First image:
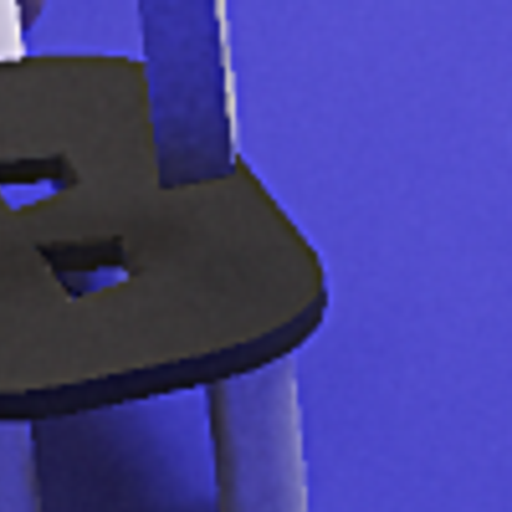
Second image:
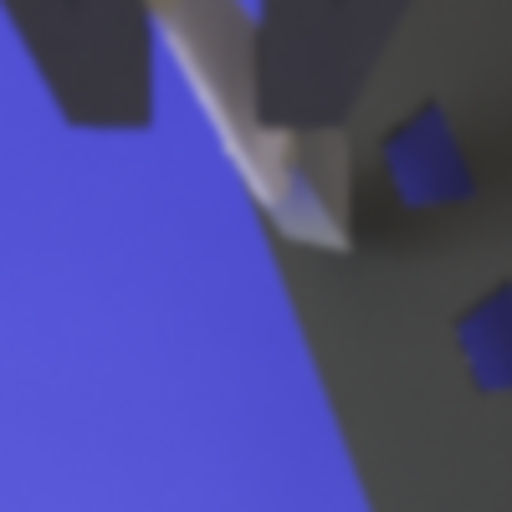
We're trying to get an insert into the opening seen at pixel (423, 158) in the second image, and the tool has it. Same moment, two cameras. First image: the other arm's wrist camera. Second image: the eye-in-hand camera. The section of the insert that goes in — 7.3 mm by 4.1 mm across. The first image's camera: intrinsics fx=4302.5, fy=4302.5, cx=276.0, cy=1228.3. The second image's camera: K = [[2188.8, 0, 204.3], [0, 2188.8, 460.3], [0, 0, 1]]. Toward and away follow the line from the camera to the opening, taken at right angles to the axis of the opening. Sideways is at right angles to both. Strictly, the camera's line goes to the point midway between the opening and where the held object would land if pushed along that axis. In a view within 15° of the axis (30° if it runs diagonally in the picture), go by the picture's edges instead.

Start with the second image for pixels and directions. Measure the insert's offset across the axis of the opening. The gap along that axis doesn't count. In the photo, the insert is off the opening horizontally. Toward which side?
The left side

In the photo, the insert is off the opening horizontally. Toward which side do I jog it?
The right side

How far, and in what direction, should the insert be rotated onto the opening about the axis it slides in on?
19 degrees counterclockwise

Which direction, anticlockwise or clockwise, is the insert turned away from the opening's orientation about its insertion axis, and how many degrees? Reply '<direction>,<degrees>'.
clockwise,19

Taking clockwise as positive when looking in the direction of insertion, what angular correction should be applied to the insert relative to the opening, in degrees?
-19°
